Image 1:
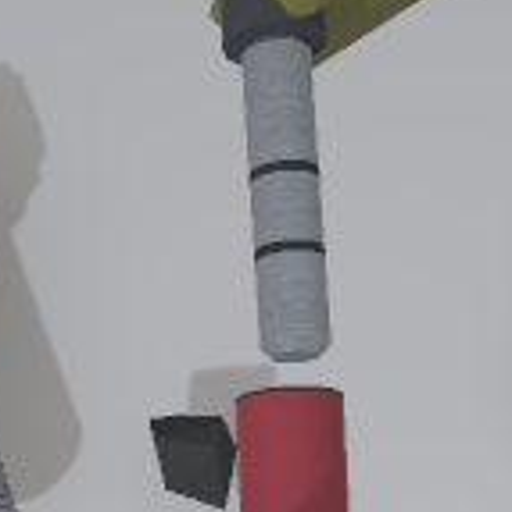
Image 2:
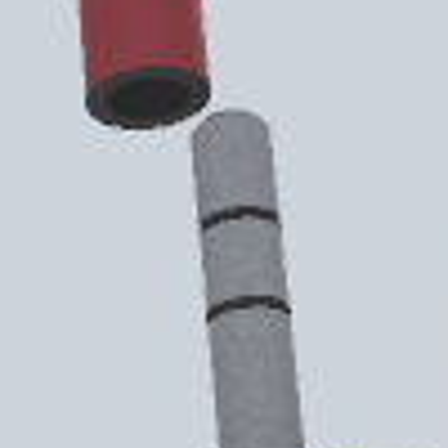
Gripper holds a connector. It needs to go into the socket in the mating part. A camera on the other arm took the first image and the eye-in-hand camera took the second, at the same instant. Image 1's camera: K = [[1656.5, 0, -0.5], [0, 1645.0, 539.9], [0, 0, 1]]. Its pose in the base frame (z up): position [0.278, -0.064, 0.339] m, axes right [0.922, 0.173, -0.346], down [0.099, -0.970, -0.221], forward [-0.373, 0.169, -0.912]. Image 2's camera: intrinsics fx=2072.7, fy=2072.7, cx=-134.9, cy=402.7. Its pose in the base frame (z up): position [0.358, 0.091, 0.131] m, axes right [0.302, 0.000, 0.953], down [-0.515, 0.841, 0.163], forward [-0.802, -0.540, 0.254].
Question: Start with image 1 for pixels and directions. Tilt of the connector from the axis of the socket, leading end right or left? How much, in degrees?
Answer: right, 1°
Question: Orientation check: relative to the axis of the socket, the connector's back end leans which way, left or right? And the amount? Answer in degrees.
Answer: left, 1°
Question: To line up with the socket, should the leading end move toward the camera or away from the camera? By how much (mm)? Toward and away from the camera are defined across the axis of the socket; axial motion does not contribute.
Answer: away, 6.2 mm
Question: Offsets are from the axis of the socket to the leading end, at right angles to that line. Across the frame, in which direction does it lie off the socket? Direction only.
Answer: right
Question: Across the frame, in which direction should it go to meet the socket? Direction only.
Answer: left
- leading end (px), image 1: [296, 357]
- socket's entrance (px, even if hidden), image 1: [289, 398]
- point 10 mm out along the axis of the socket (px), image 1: [284, 296]
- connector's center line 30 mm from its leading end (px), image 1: [275, 45]
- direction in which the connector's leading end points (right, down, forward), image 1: [0.04, 0.99, -0.16]
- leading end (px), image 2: [229, 122]
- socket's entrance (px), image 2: [148, 98]
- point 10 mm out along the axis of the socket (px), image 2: [158, 209]
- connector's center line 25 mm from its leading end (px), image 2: [258, 415]
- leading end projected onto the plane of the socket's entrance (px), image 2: [226, 96]
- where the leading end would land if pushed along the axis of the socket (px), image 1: [297, 382]
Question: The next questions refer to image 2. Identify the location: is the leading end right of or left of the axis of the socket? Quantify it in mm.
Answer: right, 6.2 mm
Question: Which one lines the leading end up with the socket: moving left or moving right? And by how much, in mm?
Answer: left, 6.2 mm
